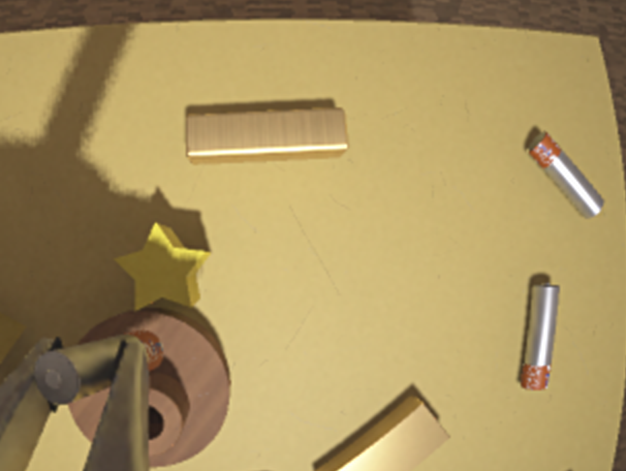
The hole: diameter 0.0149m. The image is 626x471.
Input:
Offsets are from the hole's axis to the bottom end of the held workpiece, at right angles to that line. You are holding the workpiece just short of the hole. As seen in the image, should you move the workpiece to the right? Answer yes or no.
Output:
No
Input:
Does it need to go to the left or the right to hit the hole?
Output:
left
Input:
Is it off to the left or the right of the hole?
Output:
right
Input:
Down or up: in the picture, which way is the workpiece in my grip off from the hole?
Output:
up
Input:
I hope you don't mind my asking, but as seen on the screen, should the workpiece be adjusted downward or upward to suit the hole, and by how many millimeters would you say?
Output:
Downward, 31 mm
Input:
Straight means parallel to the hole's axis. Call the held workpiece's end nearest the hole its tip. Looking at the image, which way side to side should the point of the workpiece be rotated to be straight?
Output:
Left
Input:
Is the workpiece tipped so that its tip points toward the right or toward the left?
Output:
Its tip points toward the right.
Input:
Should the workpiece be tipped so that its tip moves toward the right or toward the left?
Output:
Its tip should move toward the left.
